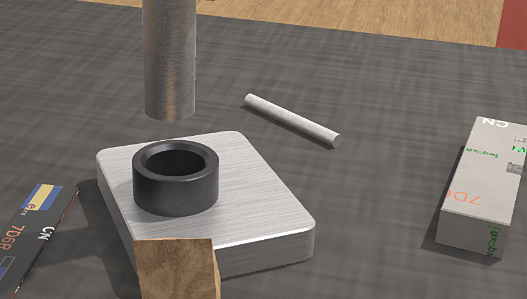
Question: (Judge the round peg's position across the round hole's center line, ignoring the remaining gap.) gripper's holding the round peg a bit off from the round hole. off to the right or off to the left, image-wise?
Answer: to the left

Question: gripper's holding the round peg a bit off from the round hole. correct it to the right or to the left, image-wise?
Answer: to the right
